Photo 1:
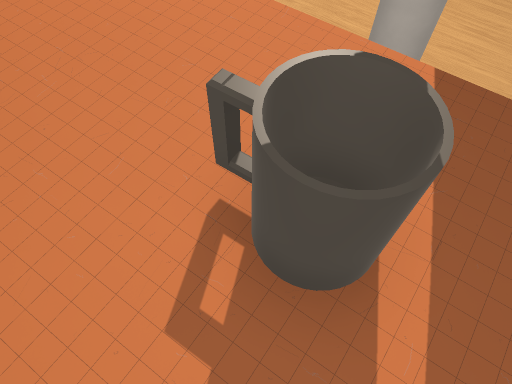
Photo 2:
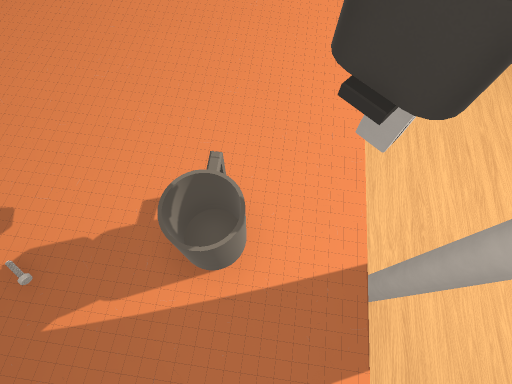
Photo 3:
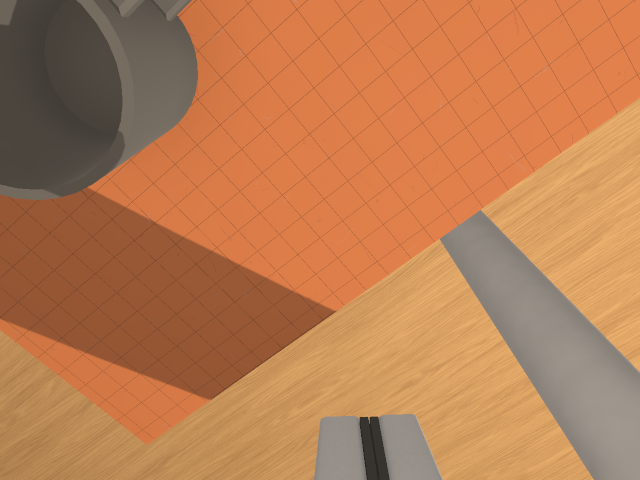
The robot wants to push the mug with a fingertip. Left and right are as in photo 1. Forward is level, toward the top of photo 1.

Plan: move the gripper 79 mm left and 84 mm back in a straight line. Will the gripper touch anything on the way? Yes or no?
No
